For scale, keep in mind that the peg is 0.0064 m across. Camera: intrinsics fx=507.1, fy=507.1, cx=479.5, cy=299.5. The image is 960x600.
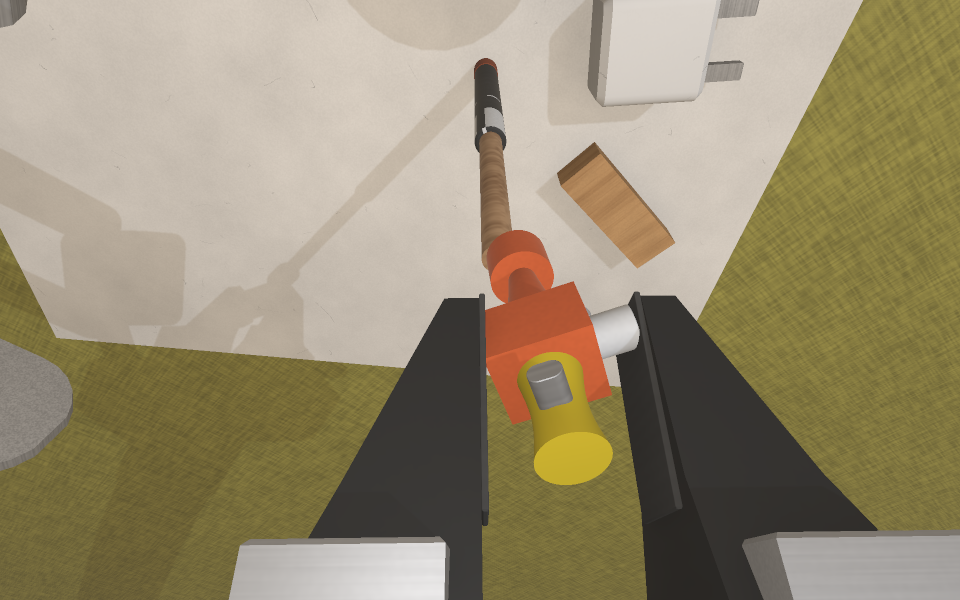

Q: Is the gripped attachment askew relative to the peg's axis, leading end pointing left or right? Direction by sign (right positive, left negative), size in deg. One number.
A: -4

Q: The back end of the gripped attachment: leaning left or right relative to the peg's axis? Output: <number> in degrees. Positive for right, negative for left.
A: 4

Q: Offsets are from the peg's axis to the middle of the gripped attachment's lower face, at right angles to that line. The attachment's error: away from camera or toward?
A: Toward the camera.

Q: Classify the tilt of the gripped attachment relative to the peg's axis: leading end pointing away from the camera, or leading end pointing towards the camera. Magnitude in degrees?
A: away, 4 degrees

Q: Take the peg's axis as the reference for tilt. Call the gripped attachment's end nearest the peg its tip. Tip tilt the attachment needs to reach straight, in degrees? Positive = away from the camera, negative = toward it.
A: -4°

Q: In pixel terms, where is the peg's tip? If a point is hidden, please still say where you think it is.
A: (498, 259)

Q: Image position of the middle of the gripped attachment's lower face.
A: (515, 256)

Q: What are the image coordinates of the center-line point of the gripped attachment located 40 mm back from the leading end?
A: (561, 416)

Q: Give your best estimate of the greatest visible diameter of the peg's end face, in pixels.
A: 34 px

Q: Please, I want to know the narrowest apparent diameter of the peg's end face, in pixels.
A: 28 px

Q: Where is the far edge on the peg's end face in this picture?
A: (499, 272)

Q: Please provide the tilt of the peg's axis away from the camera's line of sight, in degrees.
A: 34 degrees

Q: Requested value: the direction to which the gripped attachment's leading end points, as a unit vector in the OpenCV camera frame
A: [-0.08, -0.55, 0.83]

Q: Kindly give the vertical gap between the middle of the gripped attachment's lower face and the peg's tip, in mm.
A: 2.8 mm

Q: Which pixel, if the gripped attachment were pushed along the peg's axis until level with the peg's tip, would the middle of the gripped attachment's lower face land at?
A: (514, 248)
